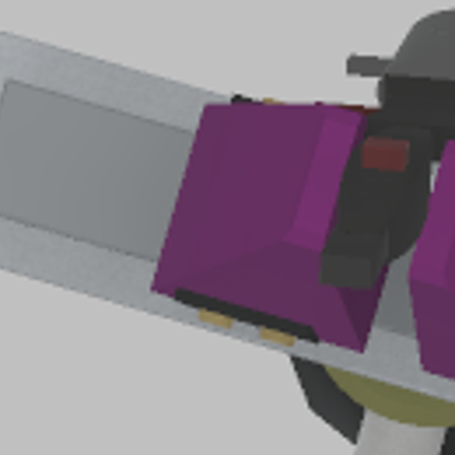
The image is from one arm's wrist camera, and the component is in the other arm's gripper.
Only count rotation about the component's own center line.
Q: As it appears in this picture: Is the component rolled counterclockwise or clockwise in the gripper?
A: Counterclockwise
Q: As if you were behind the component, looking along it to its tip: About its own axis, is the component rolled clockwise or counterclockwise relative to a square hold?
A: Clockwise
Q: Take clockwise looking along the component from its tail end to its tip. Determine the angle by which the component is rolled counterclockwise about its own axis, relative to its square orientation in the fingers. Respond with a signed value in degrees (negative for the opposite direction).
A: -12
